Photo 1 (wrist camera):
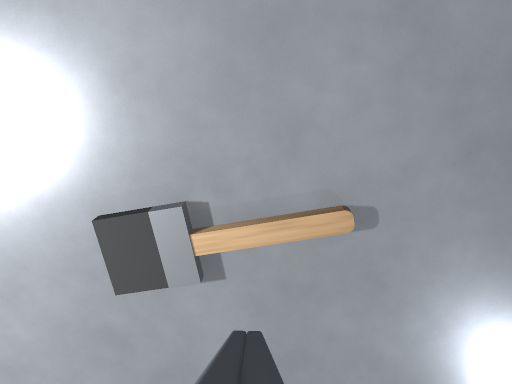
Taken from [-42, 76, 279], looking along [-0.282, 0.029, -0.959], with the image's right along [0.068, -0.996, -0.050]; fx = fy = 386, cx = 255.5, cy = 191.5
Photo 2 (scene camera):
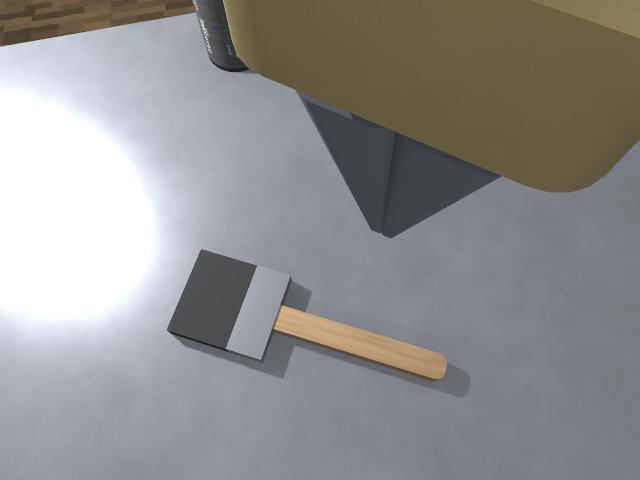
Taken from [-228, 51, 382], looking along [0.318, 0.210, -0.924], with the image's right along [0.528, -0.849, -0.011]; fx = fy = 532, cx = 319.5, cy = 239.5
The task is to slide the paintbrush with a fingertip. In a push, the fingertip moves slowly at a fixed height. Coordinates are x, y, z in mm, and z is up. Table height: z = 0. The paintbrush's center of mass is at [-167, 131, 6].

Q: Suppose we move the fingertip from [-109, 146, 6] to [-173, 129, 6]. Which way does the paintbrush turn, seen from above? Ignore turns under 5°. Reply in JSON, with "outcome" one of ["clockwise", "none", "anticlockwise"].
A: {"outcome": "none"}
